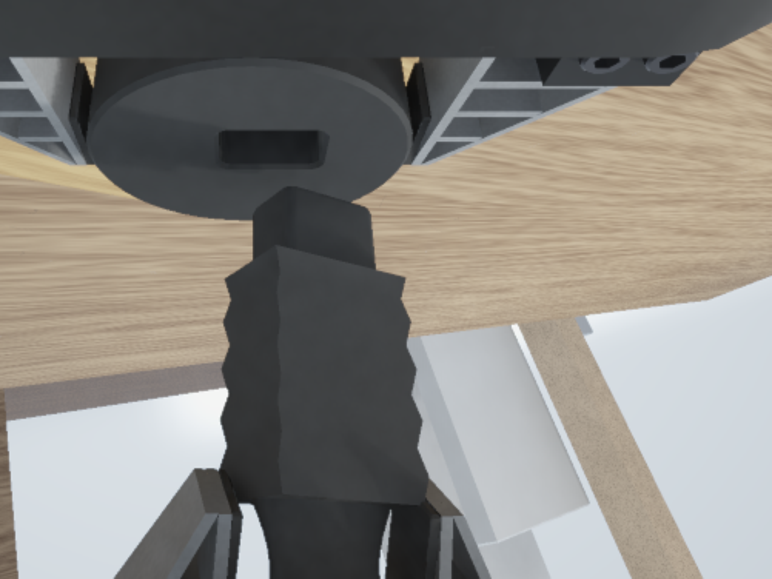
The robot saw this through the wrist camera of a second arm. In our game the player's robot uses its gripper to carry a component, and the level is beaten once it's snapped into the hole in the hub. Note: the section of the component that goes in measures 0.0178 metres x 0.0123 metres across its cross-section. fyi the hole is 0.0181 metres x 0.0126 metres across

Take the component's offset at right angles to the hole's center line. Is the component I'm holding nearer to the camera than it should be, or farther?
It's farther than it should be.
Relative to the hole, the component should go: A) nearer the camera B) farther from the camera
A
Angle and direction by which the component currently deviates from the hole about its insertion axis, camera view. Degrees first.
29° clockwise
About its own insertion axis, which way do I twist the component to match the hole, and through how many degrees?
Counterclockwise, through 29 degrees.
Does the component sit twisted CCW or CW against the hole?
It sits twisted 29° CW.
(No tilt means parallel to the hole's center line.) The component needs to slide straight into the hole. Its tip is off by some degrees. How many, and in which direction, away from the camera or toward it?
2 degrees, away from the camera.
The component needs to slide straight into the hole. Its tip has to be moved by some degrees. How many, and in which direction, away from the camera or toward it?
2 degrees, toward the camera.
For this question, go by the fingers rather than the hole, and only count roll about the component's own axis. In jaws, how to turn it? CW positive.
-17°
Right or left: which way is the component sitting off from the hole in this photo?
right
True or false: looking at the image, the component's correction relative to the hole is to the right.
False
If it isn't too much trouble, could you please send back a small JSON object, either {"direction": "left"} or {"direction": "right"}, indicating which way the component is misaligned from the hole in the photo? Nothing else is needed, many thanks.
{"direction": "right"}
